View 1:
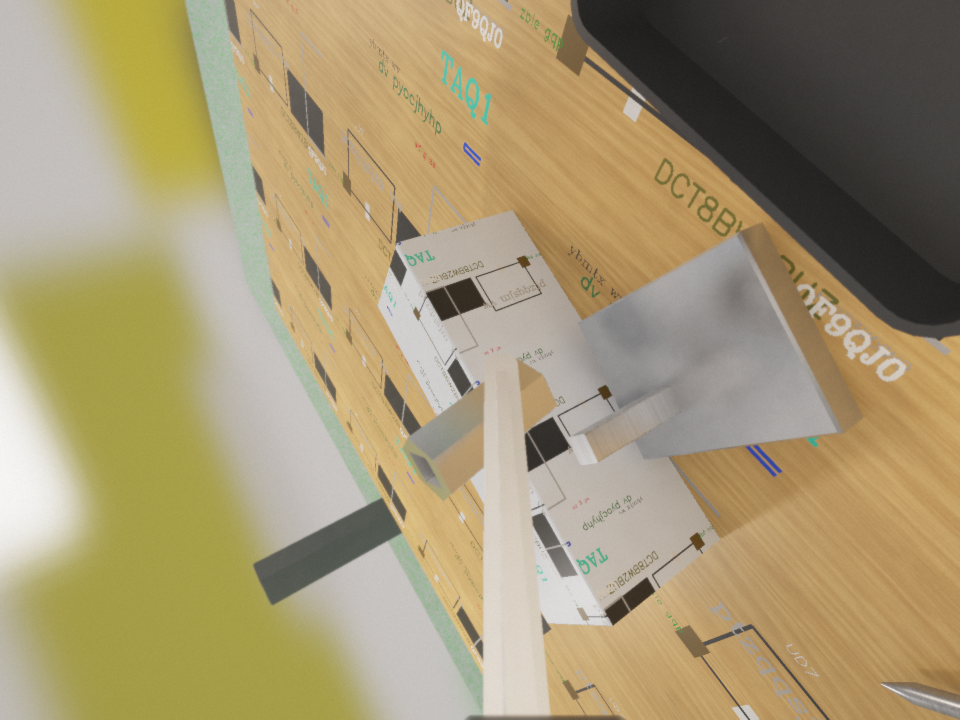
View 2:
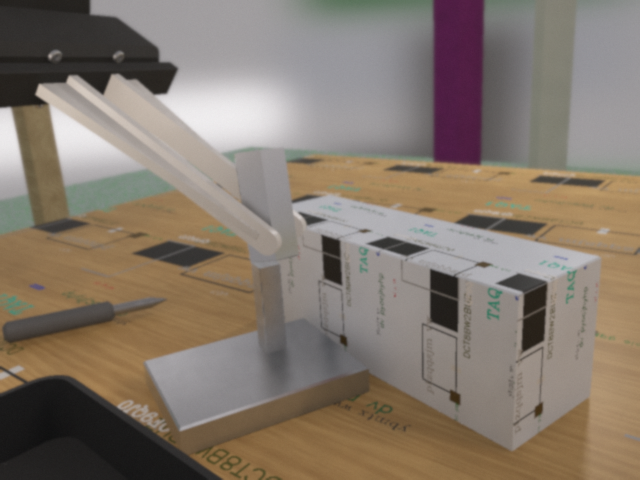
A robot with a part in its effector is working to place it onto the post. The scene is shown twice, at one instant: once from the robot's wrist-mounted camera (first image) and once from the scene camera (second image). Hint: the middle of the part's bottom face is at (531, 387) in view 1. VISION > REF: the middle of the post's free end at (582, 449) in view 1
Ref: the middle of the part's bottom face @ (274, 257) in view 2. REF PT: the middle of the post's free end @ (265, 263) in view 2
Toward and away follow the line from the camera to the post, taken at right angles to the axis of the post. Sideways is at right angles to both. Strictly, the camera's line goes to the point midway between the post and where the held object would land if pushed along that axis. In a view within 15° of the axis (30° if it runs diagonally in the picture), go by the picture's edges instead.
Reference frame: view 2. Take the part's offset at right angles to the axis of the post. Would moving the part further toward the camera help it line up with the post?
No

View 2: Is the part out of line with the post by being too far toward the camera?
Yes

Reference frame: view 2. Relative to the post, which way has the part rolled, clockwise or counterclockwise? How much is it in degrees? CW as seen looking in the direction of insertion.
18° clockwise

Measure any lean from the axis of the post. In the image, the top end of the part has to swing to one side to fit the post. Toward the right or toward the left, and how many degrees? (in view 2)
Toward the right, 3°

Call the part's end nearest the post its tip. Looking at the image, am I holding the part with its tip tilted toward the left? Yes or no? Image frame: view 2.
No

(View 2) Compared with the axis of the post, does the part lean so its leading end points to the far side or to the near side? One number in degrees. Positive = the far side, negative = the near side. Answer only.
-10

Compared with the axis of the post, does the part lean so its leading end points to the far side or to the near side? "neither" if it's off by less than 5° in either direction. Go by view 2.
Near side
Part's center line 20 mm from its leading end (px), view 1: (480, 427)
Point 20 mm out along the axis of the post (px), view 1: (531, 479)
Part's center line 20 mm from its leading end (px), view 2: (266, 203)
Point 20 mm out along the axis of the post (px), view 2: (261, 216)
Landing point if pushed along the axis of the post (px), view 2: (276, 283)
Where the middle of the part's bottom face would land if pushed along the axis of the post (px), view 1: (558, 374)
